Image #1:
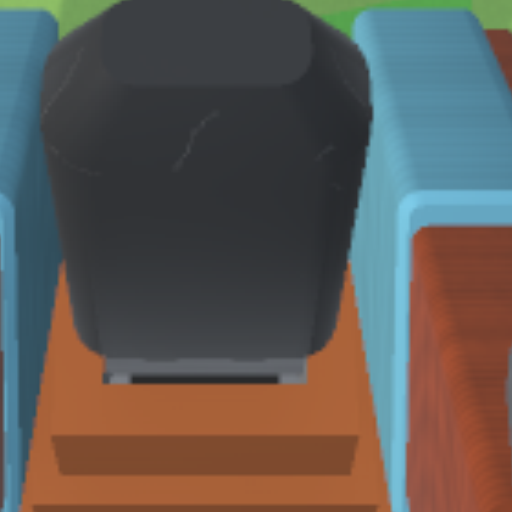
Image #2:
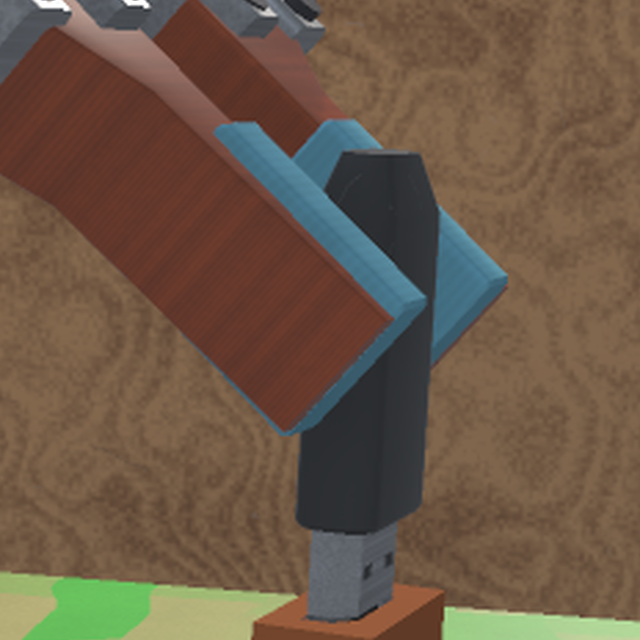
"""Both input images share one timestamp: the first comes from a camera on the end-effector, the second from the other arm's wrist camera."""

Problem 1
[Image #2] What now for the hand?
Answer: It's lined up and straight, so push it straight in.
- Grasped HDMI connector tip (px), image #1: [205, 343]
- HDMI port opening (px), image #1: [205, 346]
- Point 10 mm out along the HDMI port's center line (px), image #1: [205, 296]
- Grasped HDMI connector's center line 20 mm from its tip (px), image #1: [205, 234]
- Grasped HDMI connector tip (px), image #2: [354, 604]
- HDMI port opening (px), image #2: [352, 605]
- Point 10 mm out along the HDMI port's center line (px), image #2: [358, 508]
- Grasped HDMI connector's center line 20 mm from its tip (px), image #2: [366, 407]
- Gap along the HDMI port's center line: 0.2 mm
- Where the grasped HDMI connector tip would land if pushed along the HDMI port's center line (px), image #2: [354, 605]
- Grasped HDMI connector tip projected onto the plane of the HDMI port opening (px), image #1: [205, 344]
